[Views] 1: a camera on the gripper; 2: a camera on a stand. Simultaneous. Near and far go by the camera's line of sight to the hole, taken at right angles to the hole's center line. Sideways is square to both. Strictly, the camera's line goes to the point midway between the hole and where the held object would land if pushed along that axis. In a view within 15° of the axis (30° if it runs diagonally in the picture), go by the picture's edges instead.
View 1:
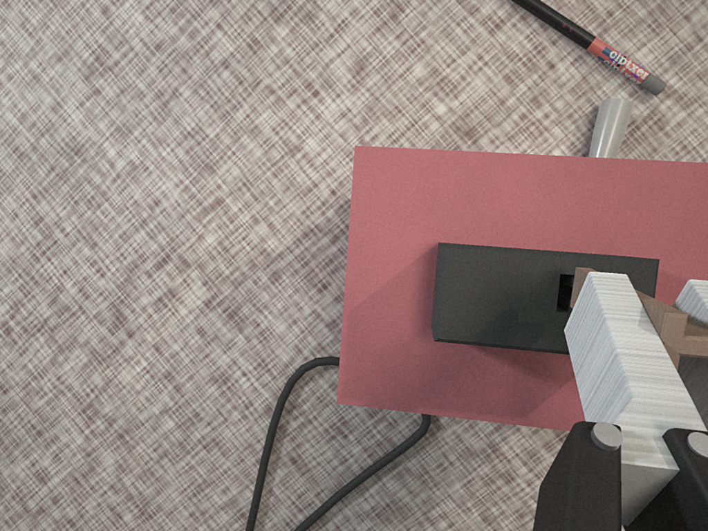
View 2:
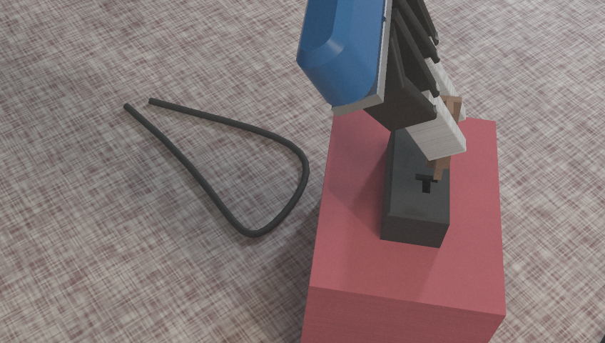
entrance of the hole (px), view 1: (578, 294)
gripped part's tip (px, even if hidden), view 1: (593, 288)
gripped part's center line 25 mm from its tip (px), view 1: (626, 307)
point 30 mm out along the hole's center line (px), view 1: (614, 307)
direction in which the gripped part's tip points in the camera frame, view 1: [0.15, -0.17, 0.97]
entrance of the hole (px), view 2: (426, 183)
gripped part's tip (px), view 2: (437, 171)
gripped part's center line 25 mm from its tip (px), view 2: (442, 144)
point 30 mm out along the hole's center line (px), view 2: (436, 153)
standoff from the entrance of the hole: 13.1 mm
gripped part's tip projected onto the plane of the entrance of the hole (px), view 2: (432, 184)
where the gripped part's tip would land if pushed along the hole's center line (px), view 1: (579, 284)
